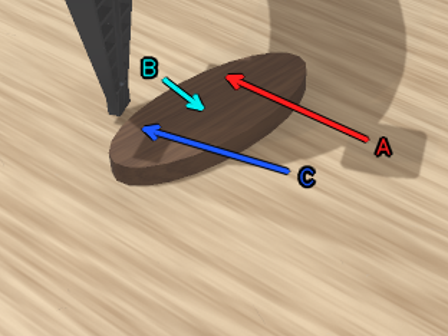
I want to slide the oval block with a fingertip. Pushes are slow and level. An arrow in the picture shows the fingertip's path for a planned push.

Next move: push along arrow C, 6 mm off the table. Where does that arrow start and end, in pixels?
From (287, 171) to (145, 129)

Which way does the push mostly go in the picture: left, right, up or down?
left

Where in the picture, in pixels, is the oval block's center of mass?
(213, 114)

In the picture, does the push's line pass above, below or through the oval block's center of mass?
Below it

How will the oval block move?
It slides, and turns clockwise by about 40° (seen from above).
